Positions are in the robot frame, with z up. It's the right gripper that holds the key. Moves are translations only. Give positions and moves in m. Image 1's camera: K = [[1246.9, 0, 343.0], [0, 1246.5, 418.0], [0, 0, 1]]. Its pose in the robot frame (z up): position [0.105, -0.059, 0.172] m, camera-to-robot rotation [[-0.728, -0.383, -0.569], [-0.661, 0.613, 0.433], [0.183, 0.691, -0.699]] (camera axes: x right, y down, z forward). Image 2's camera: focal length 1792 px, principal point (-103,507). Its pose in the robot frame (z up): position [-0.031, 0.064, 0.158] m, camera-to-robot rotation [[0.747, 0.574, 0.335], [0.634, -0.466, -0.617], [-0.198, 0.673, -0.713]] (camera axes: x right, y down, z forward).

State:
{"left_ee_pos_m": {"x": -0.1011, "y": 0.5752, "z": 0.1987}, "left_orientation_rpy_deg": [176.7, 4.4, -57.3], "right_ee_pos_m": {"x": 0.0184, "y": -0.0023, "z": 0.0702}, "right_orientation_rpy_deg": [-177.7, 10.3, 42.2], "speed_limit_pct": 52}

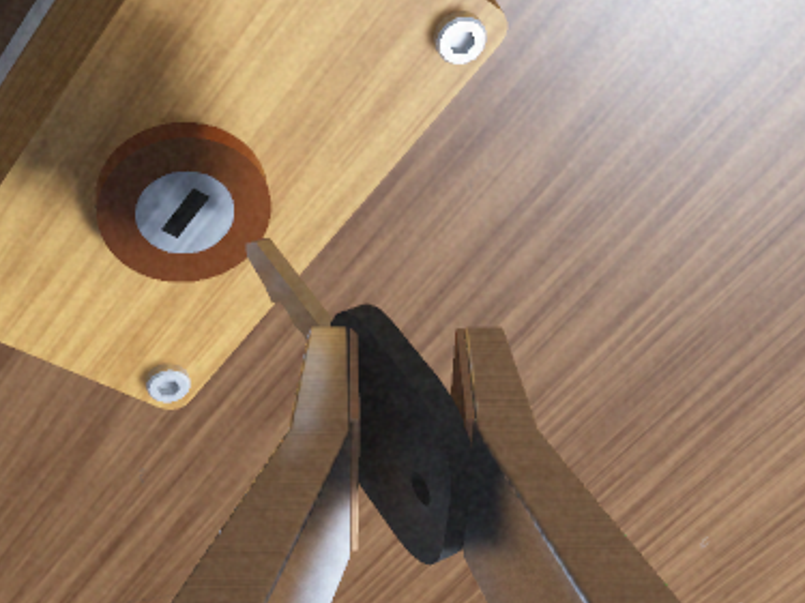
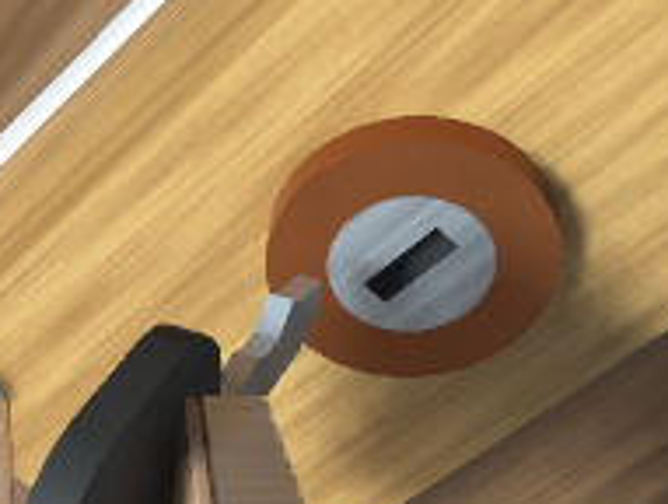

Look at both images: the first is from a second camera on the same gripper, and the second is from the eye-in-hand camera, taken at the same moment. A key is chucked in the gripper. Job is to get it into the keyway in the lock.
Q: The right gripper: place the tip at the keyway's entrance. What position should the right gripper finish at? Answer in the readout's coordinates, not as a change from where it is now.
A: {"x": 0.0255, "y": 0.0019, "z": 0.0633}
